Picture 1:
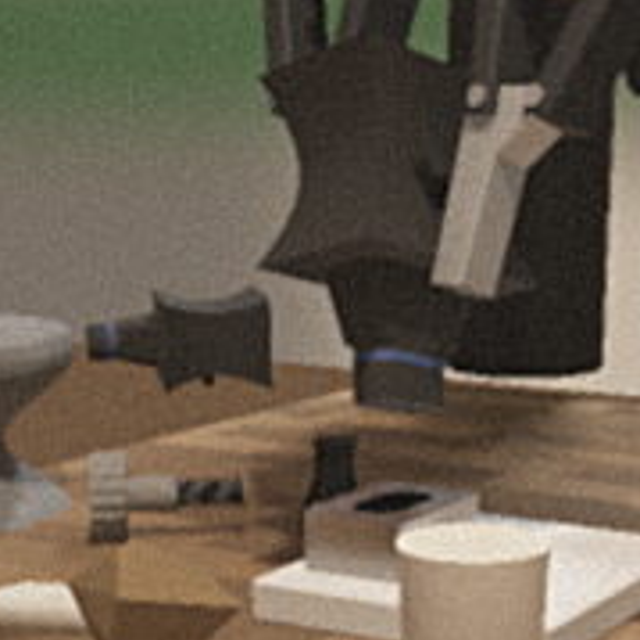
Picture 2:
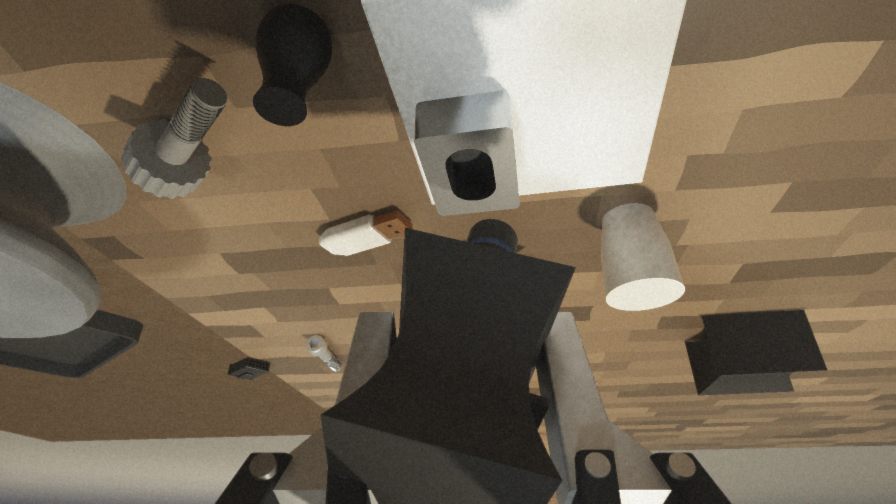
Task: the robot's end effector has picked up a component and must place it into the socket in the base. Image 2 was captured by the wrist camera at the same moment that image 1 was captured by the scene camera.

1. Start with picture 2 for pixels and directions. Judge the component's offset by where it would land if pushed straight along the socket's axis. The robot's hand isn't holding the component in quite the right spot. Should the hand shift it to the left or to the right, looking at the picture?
It should shift it to the left.
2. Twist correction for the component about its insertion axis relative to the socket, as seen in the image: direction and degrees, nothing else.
counterclockwise 14°
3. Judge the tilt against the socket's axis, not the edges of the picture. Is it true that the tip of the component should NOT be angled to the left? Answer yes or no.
no
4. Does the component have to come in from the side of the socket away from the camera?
Yes
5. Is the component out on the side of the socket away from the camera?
Yes
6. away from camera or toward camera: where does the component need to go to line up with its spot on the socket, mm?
toward camera, 4.1 mm
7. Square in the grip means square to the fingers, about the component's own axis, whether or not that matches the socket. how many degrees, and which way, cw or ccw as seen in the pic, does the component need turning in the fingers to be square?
6° ccw
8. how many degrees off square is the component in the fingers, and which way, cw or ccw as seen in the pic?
6° cw
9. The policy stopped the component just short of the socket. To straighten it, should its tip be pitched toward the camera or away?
Its tip should be pitched toward the camera.
